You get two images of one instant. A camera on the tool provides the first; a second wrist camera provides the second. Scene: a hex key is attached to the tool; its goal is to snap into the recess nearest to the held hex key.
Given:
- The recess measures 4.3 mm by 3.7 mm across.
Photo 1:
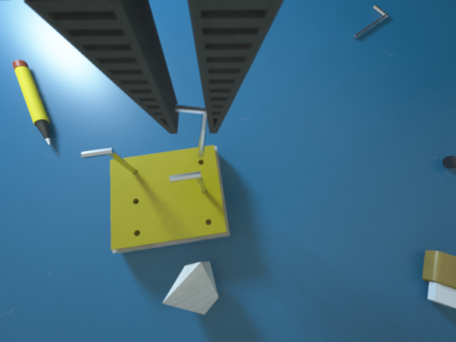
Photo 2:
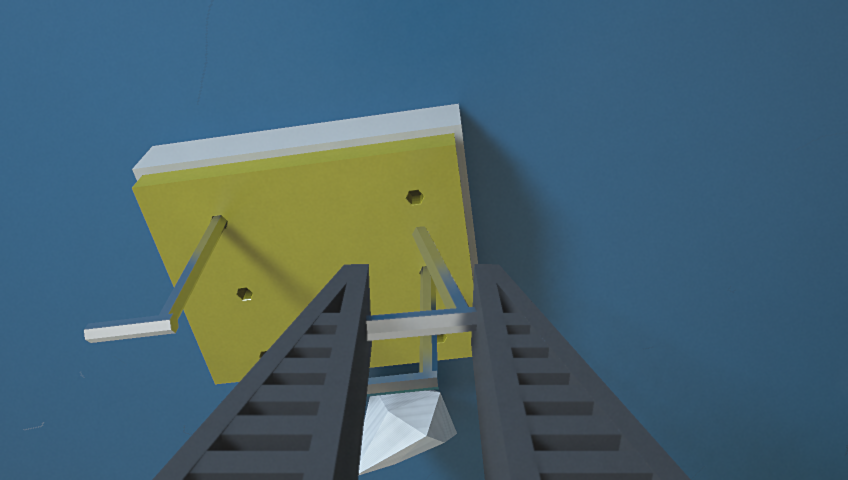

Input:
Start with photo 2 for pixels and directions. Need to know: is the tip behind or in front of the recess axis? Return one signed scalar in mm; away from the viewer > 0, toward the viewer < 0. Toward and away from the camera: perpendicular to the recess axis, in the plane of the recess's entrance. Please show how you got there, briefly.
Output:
Photo 2: tip at (420, 233), recess at (414, 197)
Photo 1: tip at (200, 156), recess at (201, 162)
Let g be the gap along the axis, d the offset away from photo 2's camera, and s the offset to the right in photo 2
s ≈ 1.4 mm
In photo 2 it looks 7.7 mm out along the axis: 0.47 g + 0.88 d - 0.01 s = 7.7
In photo 1 it looks 3.7 mm out along the axis: 0.35 g - 0.88 d - 0.32 s = 3.7
Solving: g = 14.5 mm, d = 1.0 mm
=> 1.0
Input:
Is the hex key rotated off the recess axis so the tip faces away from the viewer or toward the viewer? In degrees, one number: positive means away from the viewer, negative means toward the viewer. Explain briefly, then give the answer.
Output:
Tip at (420, 233)
30 mm back along its center line: (447, 287)
If it were straight, that would be at (419, 320)
The difference has a component of 30.2 px toward the viewer
At about 4.56 px/mm, that's 30.2 / 4.56 = 6.6 mm
Its back end leans asin(6.6 / 30) = 13° that way, so its tip points away from the viewer
=> 13
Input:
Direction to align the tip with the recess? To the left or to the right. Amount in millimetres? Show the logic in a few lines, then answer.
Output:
Tip at (420, 233), recess at (414, 197)
Gap along the axis ≈ 14.5 mm
Pushed straight in, it lands at (420, 201)
Its miss has a component of 5.9 px to the right
Scale that way ≈ 4.25 px/mm
Offset = 5.9 / 4.25 = 1.4 mm
=> left, 1.4 mm
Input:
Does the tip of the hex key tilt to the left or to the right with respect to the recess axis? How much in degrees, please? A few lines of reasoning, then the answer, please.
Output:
Tip at (420, 233)
30 mm back along its center line: (447, 287)
If it were straight, that would be at (419, 320)
The difference has a component of 26.7 px to the right
At about 5.7 px/mm, that's 26.7 / 5.7 = 4.7 mm
Its back end leans asin(4.7 / 30) = 9° that way, so its tip points to the left
=> left, 9°
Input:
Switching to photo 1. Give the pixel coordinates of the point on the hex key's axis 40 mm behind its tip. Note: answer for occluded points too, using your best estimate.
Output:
(204, 114)
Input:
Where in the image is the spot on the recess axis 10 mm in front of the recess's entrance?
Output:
(199, 157)
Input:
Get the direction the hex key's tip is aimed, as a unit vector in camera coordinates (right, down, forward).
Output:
[-0.15, 0.50, 0.85]
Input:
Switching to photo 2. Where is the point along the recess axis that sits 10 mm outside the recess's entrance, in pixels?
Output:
(414, 218)
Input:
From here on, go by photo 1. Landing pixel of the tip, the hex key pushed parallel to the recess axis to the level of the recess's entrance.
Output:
(202, 163)
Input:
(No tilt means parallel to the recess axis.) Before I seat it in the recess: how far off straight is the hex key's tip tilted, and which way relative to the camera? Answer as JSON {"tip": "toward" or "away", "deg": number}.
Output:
{"tip": "toward", "deg": 9}
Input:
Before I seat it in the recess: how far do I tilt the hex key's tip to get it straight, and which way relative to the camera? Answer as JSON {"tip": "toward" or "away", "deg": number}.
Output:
{"tip": "away", "deg": 9}
